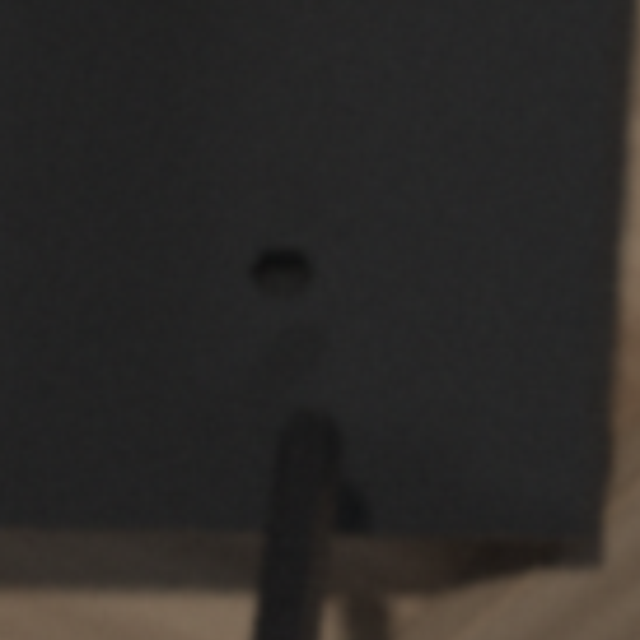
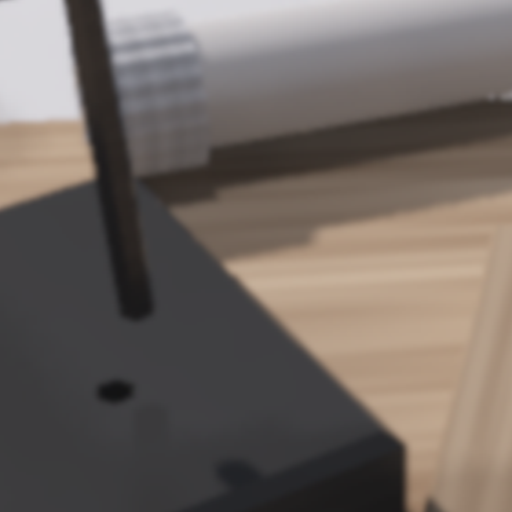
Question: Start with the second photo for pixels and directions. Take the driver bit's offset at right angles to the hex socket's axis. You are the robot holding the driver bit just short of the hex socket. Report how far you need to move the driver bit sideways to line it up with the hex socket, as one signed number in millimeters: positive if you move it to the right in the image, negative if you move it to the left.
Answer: -3.1 mm
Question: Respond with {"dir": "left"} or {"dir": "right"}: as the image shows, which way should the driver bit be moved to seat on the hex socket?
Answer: {"dir": "left"}
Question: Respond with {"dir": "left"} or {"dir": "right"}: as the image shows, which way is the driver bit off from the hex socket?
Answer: {"dir": "right"}
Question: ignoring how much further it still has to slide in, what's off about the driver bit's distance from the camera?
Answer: it's too close
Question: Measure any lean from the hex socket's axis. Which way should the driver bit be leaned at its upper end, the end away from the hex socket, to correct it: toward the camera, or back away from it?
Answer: Back away from it
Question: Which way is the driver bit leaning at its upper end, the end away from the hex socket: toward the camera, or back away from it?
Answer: Toward the camera
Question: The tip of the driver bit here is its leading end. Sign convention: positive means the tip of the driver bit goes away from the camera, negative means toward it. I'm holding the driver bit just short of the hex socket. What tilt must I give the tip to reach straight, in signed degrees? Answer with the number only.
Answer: -6
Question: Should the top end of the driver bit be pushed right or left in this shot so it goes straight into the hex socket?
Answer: Right.
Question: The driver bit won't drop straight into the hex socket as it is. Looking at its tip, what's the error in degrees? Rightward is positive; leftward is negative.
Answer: +4°
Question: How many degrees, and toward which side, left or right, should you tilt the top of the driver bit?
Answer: 4 degrees, right
